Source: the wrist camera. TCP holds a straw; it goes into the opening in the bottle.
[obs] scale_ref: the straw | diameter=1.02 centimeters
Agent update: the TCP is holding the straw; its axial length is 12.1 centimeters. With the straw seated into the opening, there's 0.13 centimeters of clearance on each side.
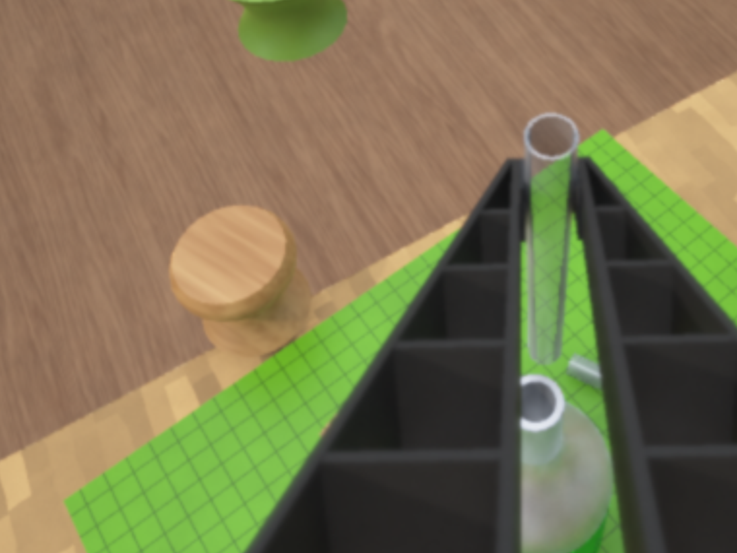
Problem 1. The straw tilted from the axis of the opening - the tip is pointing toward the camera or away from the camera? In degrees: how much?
Away, 6°

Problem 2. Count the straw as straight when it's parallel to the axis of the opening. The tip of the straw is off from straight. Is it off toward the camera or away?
away

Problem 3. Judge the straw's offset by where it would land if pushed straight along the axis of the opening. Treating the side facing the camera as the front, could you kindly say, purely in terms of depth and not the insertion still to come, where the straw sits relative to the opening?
Behind it

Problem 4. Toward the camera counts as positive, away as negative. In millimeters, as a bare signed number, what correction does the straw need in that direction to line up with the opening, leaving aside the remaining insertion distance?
13.1
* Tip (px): (545, 348)
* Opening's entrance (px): (535, 401)
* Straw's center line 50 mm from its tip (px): (547, 283)
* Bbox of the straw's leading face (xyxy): [528, 331, 561, 365]
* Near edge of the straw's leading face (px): (544, 365)
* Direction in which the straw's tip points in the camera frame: [0.03, 0.56, 0.83]
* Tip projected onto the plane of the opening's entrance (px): (544, 360)
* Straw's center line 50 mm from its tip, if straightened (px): (546, 265)
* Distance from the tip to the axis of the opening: 13.4 mm
